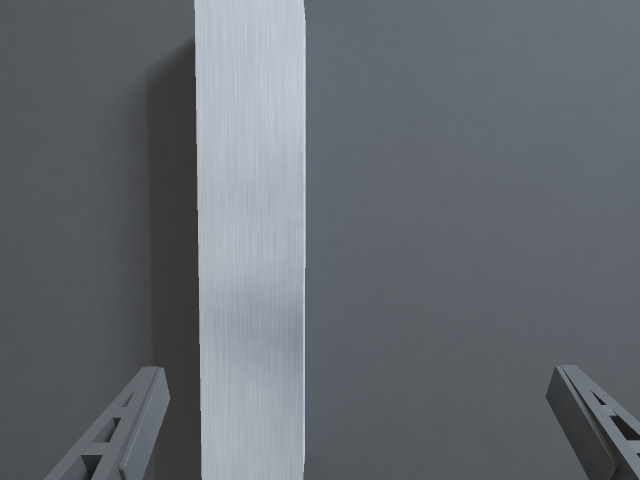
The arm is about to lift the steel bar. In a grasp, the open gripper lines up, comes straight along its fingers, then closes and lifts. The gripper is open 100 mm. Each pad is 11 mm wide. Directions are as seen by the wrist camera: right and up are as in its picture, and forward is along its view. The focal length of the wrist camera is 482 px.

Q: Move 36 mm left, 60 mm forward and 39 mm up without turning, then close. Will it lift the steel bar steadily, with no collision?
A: Yes.

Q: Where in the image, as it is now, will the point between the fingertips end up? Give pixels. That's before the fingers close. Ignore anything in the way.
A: [252, 233]
